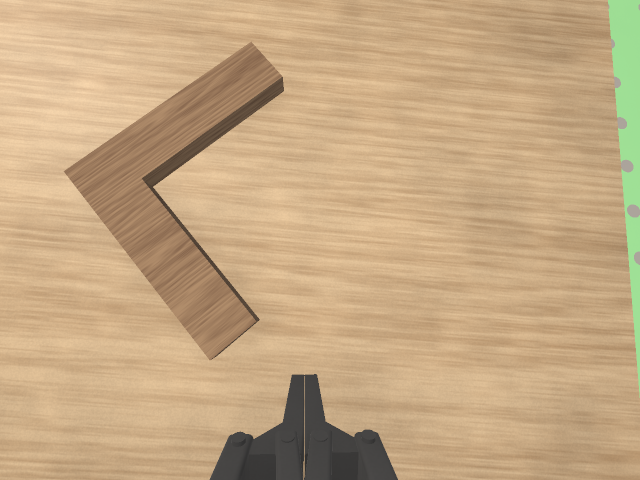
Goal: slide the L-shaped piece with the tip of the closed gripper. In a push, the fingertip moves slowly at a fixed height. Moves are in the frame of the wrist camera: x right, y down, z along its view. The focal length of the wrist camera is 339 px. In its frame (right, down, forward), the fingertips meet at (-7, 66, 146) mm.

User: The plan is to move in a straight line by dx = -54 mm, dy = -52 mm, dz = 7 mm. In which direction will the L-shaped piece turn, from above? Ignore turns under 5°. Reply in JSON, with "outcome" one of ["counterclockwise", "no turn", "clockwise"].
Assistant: {"outcome": "clockwise"}

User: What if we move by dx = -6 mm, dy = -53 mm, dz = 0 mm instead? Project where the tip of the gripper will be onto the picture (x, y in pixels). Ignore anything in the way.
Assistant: (290, 268)
